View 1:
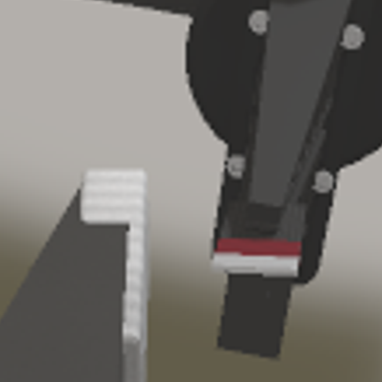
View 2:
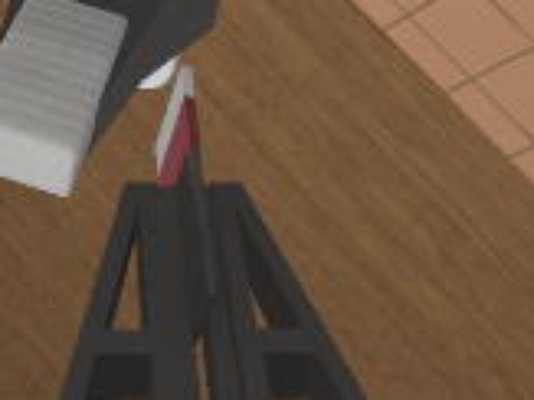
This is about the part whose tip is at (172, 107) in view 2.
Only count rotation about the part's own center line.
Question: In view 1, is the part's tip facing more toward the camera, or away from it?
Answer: toward
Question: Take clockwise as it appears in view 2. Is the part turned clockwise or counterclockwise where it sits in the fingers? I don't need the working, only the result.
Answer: clockwise
